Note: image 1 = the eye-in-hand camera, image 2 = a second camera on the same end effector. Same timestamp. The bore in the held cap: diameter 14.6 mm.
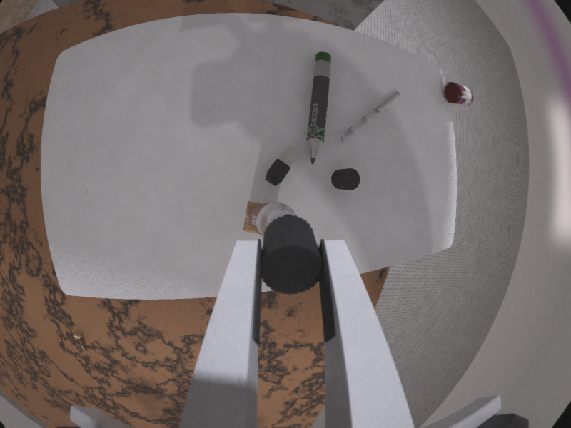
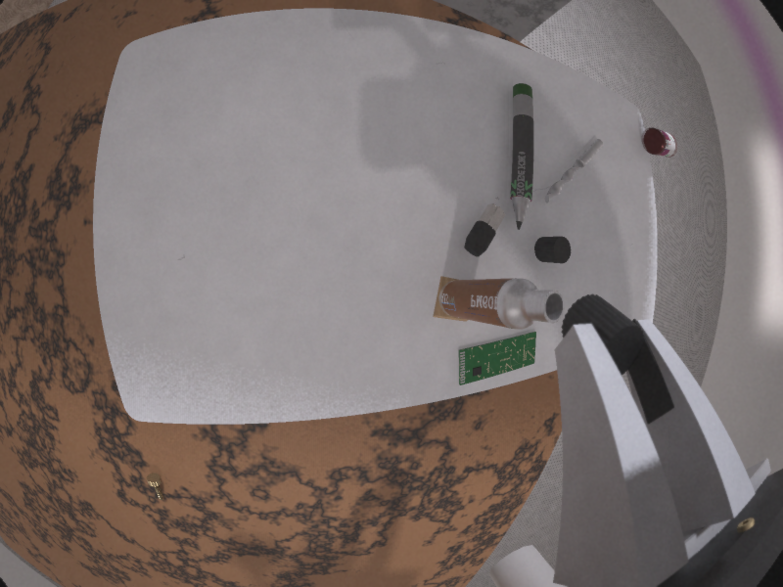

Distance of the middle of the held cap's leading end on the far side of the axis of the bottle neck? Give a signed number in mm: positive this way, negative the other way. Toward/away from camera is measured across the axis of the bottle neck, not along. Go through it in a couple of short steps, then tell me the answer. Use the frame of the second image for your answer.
The second image: leading end at (584, 320), bottle neck at (554, 306)
The first image: leading end at (288, 237), bottle neck at (288, 225)
Let g be the gap along the axis, d the offset away from the second image's camera, and s the offset downward in the second image
s ≈ 3.8 mm
In the second image it looks 11.0 mm out along the axis: 0.74 g + 0.68 d - 0.01 s = 11.0
In the first image it looks 1.5 mm out along the axis: 0.29 g + 0.94 d + 0.15 s = 1.5
Solving: g = 19.5 mm, d = -5.0 mm
Final answer: -5.0
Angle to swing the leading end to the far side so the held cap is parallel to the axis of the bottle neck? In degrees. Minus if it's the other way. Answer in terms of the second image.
-11
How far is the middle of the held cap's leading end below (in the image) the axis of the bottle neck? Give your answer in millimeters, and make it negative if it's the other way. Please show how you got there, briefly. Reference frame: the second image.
Leading end at (584, 320), bottle neck at (554, 306)
Gap along the axis ≈ 19.8 mm
Pushed straight on, it lands at (544, 315)
Its miss has a component of 9.9 px toward the bottom of the picture
Scale that way ≈ 2.62 px/mm
Offset = 9.9 / 2.62 = 3.8 mm
Final answer: 3.8
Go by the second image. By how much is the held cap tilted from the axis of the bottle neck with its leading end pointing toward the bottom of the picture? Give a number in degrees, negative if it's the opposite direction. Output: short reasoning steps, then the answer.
Leading end at (584, 320)
20 mm back along its center line: (619, 354)
If it were straight, that would be at (634, 326)
The difference has a component of 28.7 px toward the bottom of the picture
At about 3.58 px/mm, that's 28.7 / 3.58 = 8.0 mm
Its tail end leans asin(8.0 / 20) = 24° that way, so its leading end points toward the top of the picture
Final answer: -24
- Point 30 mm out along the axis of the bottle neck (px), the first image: (313, 231)
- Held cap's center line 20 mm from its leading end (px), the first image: (291, 271)
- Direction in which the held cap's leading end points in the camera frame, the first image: [0.00, -0.39, 0.92]
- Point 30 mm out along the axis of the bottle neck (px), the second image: (618, 311)
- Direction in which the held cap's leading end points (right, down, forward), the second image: [0.00, -0.39, 0.92]
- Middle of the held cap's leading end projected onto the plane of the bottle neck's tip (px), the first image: (276, 232)
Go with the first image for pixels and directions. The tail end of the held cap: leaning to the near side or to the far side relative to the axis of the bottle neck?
Near side
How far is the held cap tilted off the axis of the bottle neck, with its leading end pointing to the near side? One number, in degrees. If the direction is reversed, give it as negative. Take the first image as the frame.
-5
